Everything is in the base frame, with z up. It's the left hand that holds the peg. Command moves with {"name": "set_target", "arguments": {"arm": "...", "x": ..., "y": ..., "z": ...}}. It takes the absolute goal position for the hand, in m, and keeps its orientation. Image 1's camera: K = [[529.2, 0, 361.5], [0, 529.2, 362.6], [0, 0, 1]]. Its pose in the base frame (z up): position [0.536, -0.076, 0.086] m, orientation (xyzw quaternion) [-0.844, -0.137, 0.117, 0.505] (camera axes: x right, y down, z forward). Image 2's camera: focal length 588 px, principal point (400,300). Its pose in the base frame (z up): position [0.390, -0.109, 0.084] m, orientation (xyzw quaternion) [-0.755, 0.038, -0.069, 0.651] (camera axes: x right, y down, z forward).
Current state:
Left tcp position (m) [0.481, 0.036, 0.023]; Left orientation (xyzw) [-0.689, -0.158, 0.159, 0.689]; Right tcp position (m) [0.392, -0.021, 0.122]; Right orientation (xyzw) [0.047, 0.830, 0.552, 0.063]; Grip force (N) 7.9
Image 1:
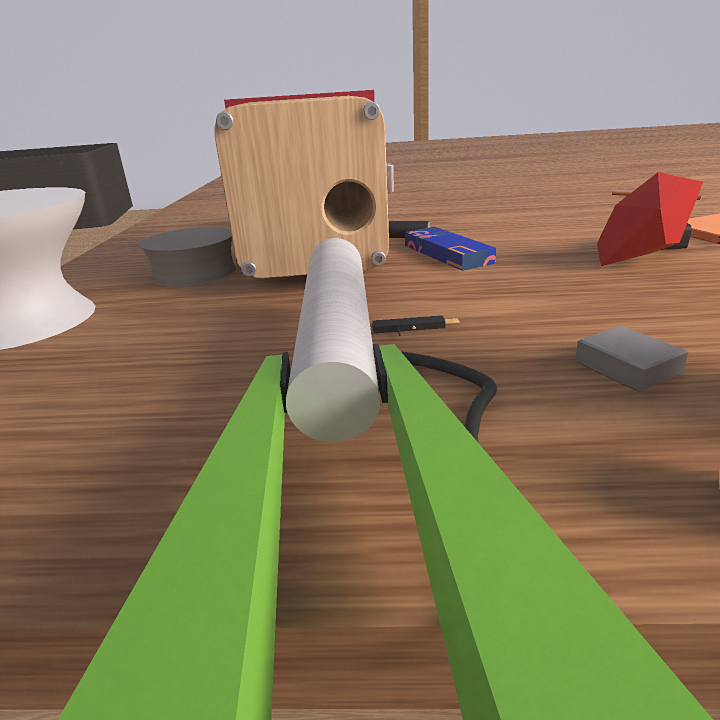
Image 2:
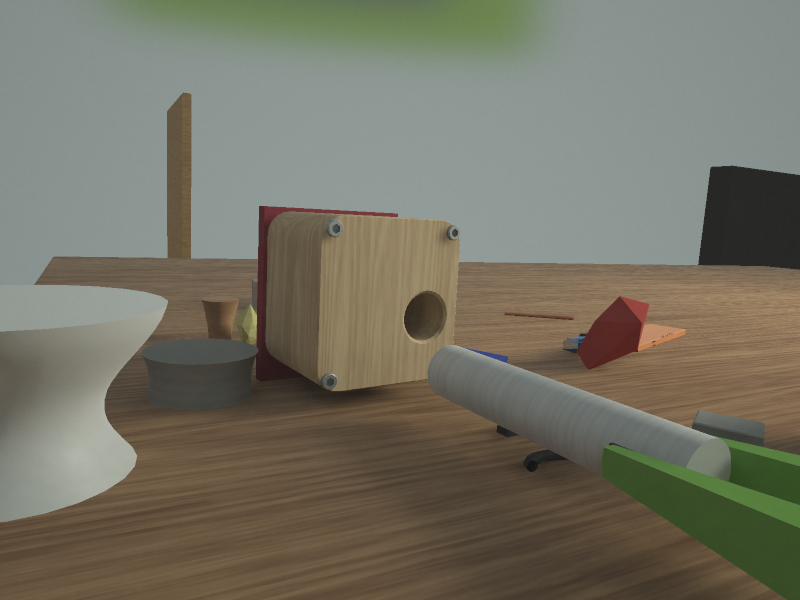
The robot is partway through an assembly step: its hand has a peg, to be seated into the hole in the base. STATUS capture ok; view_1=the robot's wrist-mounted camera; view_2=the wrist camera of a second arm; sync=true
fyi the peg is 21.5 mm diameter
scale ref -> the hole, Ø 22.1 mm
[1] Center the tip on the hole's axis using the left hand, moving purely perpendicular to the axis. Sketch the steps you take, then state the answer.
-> Now at [0.481, 0.036, 0.023]
Move by [0.008, 0.004, 0.017]
x: 0.481 + 0.008 = 0.489
y: 0.036 + 0.004 = 0.040
z: 0.023 + 0.017 = 0.040
=> {"name": "set_target", "arguments": {"arm": "left", "x": 0.489, "y": 0.040, "z": 0.040}}
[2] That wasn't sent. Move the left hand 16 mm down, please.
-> {"name": "set_target", "arguments": {"arm": "left", "x": 0.481, "y": 0.036, "z": 0.007}}
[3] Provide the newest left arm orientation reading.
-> [-0.689, -0.158, 0.159, 0.689]
